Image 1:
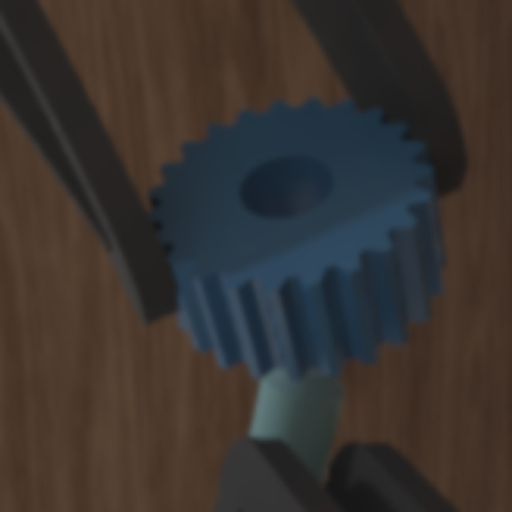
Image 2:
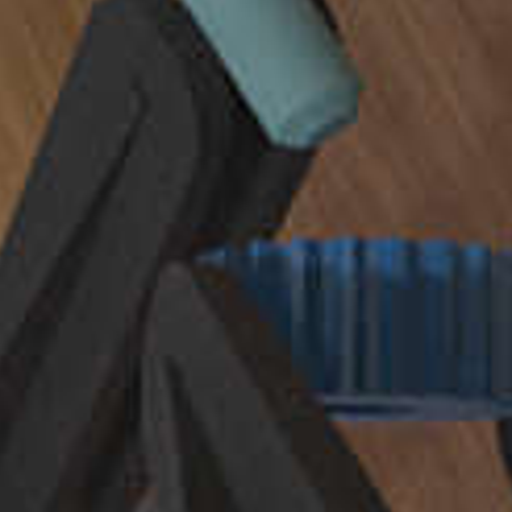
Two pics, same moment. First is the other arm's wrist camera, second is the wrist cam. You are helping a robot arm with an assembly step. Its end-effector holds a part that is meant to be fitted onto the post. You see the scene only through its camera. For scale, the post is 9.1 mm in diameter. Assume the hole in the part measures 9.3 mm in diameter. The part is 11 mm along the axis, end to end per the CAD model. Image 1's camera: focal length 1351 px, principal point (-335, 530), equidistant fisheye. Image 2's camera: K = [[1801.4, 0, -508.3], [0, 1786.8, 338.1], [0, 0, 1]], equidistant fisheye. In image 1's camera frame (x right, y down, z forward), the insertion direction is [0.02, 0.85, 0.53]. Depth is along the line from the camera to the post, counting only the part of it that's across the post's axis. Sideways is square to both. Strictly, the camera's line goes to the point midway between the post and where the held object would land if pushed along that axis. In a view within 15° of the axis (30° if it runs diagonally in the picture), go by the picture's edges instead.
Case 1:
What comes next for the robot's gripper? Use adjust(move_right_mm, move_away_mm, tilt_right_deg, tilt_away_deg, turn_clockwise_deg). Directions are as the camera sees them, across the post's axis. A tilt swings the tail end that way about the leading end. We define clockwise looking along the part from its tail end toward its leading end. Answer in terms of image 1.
adjust(1.6, 3.4, 18, 25, 0)
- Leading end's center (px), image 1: (308, 276)
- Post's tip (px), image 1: (307, 366)
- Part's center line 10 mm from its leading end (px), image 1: (289, 198)
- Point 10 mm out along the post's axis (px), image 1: (324, 276)
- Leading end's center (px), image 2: (362, 266)
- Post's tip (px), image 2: (330, 130)
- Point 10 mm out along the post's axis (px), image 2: (394, 233)
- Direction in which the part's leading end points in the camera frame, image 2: [0.06, -0.99, 0.10]
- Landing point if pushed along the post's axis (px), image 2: (294, 155)
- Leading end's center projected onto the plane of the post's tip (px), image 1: (289, 375)
